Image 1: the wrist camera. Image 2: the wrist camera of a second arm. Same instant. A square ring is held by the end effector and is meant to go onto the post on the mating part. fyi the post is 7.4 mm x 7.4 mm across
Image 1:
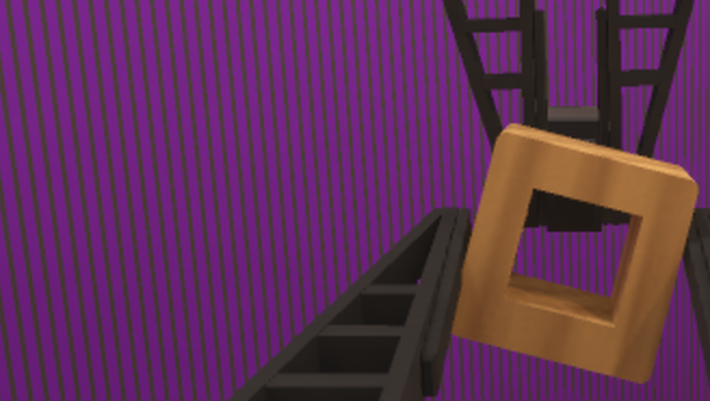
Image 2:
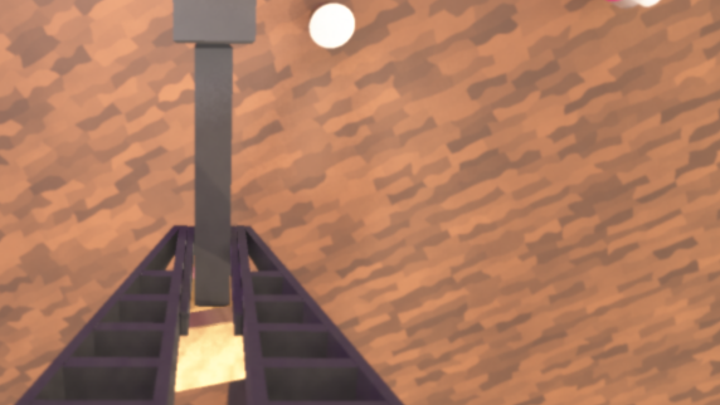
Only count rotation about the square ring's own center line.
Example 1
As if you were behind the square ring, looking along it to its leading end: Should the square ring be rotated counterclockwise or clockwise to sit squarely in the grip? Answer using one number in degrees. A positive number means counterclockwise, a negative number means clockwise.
+14.3
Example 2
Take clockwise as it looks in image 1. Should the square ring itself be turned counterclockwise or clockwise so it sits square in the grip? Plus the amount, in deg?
14.3° counterclockwise
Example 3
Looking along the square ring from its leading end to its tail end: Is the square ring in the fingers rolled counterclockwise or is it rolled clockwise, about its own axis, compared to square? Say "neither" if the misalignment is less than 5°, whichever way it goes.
Counterclockwise
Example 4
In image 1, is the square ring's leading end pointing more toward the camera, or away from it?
Away
